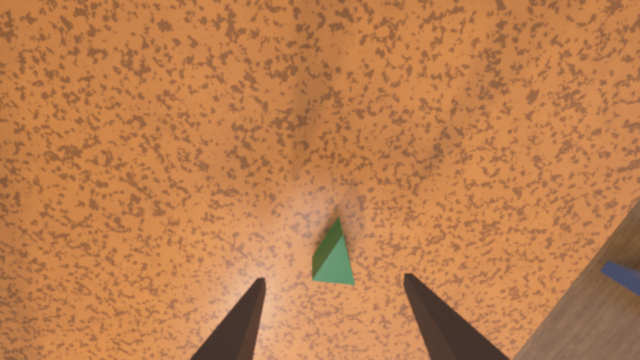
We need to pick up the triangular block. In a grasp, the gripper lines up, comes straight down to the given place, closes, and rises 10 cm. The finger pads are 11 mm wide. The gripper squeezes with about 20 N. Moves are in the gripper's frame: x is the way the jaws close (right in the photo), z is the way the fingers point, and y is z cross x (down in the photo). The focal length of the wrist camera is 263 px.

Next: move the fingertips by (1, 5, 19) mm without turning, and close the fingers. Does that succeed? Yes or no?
No

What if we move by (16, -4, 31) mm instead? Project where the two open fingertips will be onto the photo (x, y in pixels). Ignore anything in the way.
(292, 251) and (411, 247)

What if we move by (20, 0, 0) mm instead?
(296, 282) and (433, 278)

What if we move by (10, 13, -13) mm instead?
(279, 313) and (423, 308)

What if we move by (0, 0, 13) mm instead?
(268, 270) and (397, 266)
